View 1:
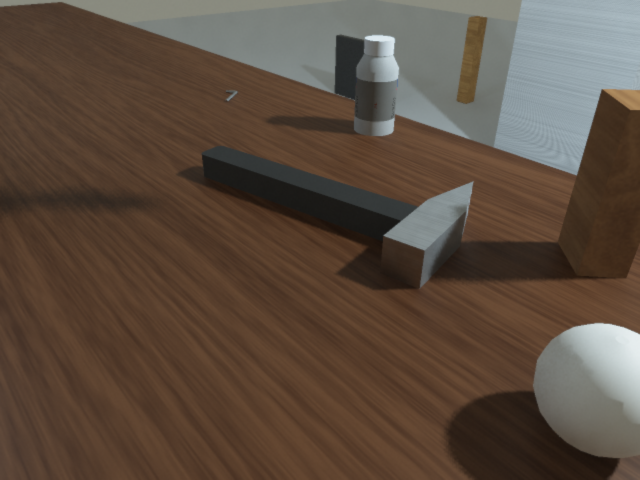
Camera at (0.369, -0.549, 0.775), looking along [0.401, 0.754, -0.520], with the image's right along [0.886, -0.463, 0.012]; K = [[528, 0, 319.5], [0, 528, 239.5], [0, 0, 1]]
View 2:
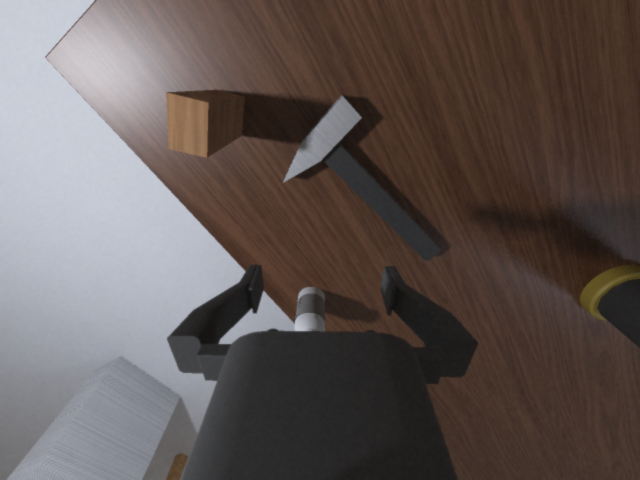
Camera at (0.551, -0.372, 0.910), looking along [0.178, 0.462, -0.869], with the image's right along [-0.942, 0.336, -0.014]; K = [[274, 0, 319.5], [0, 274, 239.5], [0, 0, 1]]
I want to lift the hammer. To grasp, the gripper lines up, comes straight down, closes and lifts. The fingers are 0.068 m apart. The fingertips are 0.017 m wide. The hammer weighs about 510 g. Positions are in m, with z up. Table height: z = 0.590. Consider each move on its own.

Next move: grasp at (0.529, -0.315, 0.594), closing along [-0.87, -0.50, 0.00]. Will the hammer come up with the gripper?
No.

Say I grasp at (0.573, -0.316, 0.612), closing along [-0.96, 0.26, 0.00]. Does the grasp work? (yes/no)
yes

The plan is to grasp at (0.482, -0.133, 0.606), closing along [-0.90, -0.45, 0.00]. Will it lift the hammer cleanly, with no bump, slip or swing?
No

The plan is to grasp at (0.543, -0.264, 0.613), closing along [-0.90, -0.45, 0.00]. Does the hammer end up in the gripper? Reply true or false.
false

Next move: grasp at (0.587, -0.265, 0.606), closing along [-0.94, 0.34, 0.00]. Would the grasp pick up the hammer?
No.

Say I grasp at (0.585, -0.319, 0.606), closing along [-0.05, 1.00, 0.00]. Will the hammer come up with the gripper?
Yes.

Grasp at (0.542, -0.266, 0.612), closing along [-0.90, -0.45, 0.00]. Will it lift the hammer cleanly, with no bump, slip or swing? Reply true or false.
false
